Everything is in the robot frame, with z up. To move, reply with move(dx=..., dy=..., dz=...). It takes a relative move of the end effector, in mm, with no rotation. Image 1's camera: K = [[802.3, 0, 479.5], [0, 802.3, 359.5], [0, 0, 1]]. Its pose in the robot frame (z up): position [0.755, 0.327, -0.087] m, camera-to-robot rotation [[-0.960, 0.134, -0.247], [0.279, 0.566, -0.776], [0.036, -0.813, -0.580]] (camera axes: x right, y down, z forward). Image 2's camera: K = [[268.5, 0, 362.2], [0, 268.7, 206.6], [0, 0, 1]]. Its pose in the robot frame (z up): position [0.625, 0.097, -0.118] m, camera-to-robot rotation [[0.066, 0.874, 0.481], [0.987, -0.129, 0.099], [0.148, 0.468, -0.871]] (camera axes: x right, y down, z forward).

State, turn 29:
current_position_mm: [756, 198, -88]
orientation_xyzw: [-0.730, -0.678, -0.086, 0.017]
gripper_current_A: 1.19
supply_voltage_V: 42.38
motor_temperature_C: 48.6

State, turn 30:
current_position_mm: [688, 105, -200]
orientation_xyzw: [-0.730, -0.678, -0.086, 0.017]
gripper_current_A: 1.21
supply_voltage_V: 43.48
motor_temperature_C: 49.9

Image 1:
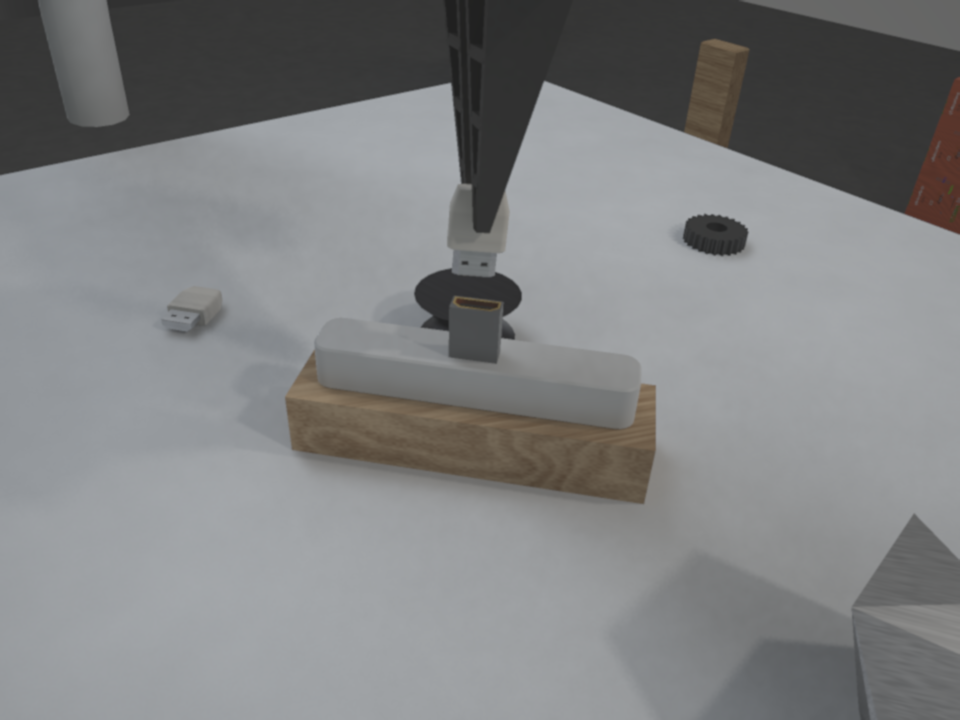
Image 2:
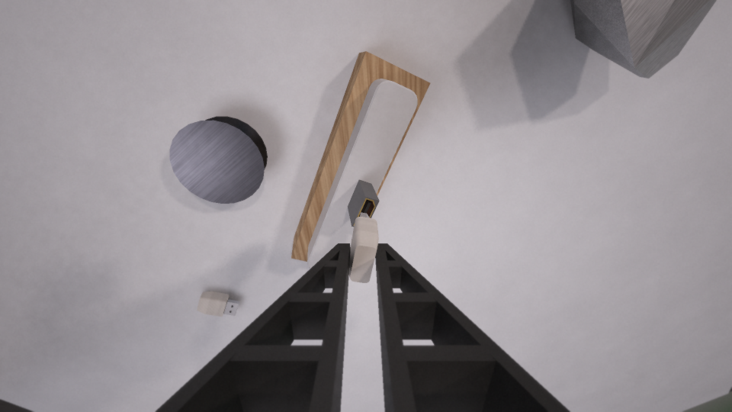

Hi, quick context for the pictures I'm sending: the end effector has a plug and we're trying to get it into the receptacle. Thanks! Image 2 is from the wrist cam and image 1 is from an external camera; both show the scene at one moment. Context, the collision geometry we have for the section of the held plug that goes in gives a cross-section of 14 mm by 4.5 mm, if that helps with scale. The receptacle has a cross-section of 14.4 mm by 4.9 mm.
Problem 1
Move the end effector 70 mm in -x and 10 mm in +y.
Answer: move(dx=-70, dy=10, dz=0)
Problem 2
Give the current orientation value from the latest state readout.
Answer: [-0.730, -0.678, -0.086, 0.017]
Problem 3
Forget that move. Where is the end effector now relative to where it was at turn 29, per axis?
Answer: [-68, -93, -112]
